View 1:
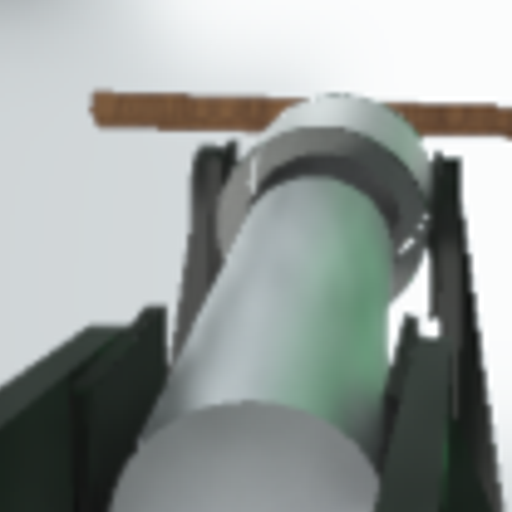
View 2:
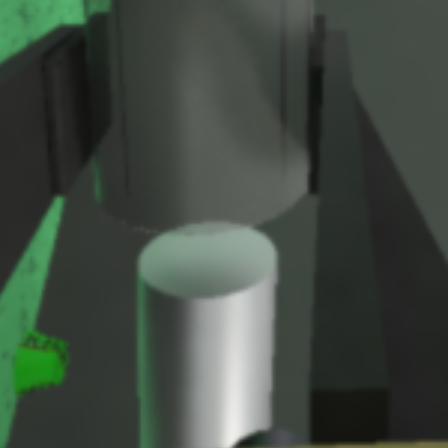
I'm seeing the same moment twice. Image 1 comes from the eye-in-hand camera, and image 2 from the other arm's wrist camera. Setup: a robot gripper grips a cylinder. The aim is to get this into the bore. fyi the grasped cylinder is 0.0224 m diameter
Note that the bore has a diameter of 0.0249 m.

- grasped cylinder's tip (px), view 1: x=316, y=249
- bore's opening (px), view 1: x=324, y=228
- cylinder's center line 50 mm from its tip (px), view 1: x=293, y=347
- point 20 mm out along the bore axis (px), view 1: x=312, y=257
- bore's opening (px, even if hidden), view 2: x=206, y=180
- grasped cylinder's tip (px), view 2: x=208, y=257
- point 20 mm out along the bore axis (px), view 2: x=209, y=286
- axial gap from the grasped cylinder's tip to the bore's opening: 14.4 mm
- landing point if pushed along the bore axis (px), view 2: x=206, y=180
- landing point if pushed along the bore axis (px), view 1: x=324, y=229
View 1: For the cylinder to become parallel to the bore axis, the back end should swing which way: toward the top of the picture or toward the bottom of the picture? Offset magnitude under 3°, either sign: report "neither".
neither
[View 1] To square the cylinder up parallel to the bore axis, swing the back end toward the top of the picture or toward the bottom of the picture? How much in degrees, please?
0°
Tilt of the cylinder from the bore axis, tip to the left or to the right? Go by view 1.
left
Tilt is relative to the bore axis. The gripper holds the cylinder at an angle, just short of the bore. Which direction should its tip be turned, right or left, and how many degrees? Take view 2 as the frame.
Left, 2 degrees
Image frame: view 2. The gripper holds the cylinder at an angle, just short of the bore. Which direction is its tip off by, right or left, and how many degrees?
Right, 2 degrees
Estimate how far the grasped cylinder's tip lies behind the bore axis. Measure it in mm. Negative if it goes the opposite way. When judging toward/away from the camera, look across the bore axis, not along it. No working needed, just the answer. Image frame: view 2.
0.0
